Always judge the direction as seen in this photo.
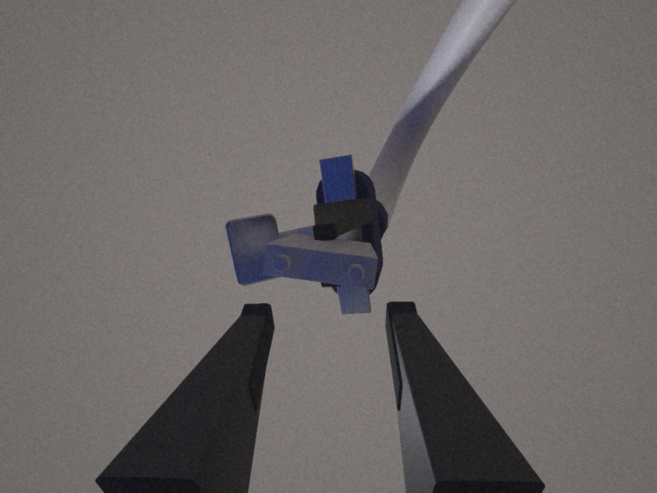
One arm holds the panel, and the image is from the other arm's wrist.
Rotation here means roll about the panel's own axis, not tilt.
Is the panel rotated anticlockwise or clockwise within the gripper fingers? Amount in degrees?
Clockwise, 14.7 deg
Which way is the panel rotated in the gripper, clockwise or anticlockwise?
Clockwise
